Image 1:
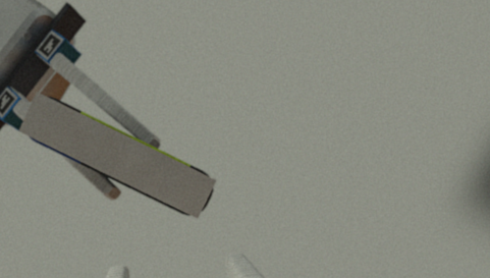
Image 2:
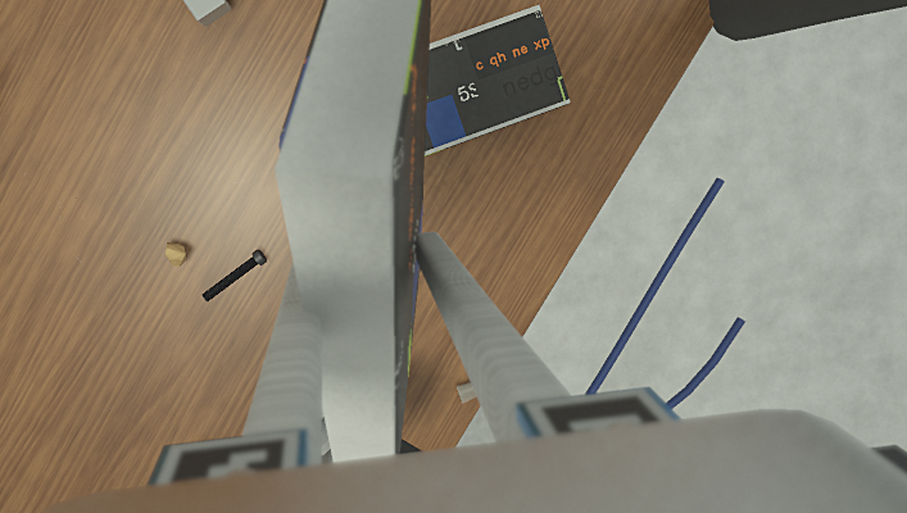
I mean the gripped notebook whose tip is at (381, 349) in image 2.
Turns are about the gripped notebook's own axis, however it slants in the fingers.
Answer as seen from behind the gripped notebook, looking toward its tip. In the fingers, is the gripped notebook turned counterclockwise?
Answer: No
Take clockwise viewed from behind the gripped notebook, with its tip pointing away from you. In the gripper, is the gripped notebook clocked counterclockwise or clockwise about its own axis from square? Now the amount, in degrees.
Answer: Clockwise, 14 degrees
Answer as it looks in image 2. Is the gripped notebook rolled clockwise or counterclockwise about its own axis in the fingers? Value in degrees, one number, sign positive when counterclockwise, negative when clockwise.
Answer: -14
